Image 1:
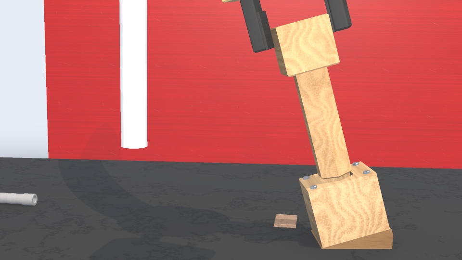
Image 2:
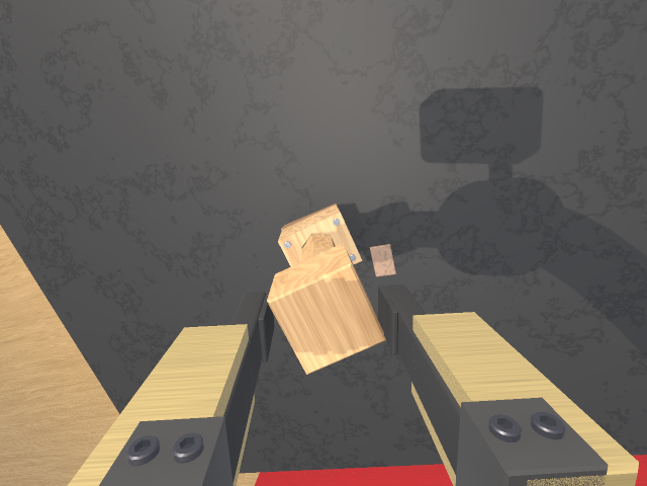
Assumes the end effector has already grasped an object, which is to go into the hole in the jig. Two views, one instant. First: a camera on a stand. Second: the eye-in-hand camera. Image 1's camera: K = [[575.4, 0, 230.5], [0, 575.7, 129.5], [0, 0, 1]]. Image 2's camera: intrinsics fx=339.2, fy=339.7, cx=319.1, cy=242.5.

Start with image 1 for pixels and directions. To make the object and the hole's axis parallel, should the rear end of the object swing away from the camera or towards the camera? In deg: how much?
0°
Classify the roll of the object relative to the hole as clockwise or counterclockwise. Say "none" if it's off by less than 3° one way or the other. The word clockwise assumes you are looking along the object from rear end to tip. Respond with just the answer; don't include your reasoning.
none
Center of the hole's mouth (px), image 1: (336, 176)
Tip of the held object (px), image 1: (335, 173)
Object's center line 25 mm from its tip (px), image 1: (327, 142)
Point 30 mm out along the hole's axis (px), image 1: (326, 138)
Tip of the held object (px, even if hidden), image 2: (320, 249)
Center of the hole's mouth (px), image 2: (319, 249)
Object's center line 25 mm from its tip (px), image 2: (321, 259)
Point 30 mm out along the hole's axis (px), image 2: (321, 260)
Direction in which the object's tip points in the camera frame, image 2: [-0.03, -0.23, 0.97]
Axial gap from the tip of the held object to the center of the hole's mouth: 2 mm
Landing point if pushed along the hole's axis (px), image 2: (319, 249)
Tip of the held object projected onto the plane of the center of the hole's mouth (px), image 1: (335, 176)
